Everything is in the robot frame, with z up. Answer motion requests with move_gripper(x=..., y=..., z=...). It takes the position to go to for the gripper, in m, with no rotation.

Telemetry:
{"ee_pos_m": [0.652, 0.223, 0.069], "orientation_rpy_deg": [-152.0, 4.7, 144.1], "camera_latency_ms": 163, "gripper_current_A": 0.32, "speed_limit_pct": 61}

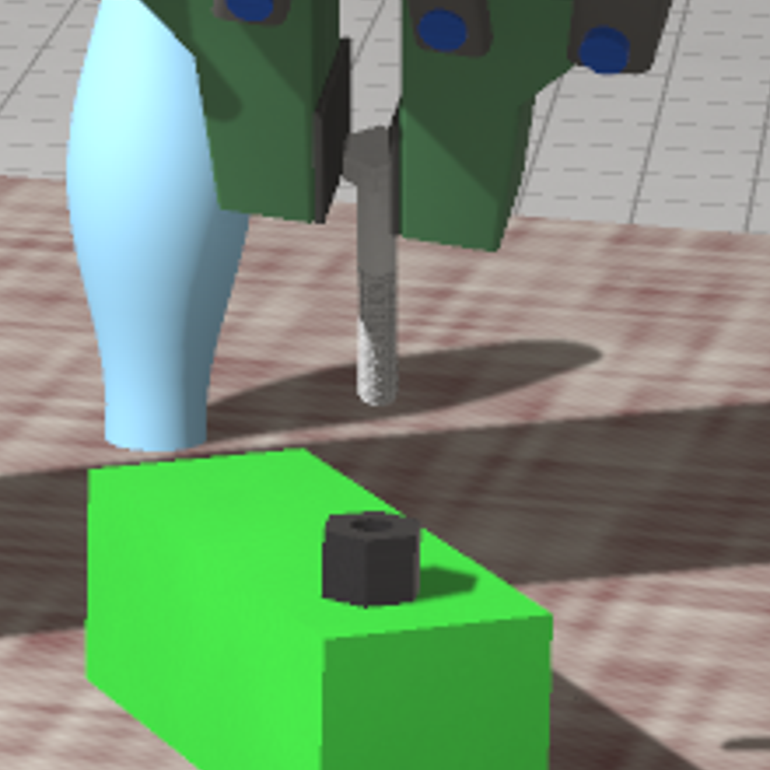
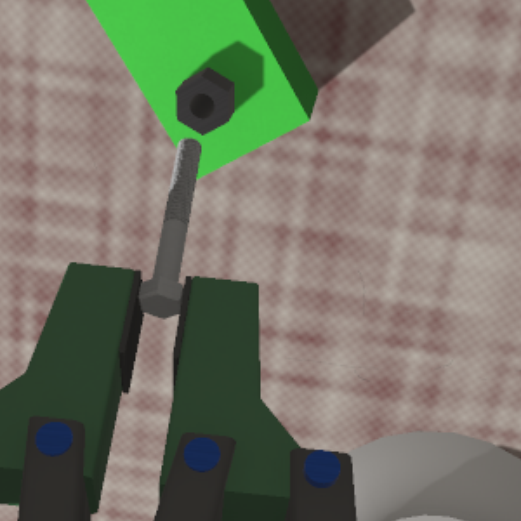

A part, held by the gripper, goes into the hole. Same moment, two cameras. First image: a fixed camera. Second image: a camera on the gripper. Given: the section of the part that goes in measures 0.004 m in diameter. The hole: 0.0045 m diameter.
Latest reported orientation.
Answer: [-152.0, 4.7, 144.1]
